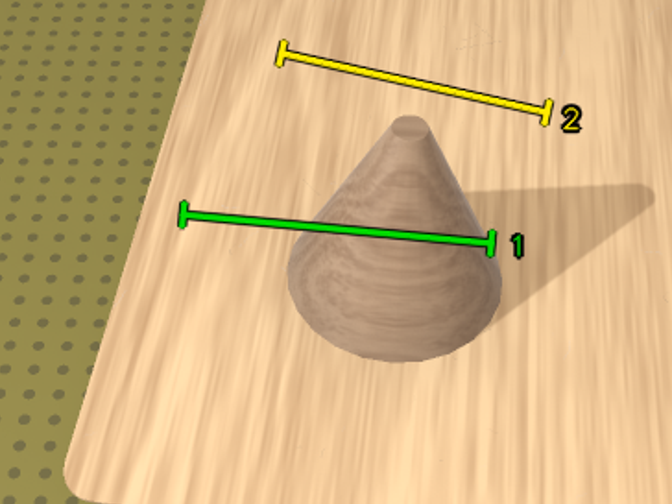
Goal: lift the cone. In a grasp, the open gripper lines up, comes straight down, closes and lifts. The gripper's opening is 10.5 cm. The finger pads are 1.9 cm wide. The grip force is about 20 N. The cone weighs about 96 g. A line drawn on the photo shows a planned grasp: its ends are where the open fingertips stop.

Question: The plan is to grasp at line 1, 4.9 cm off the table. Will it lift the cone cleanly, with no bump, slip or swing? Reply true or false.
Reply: false
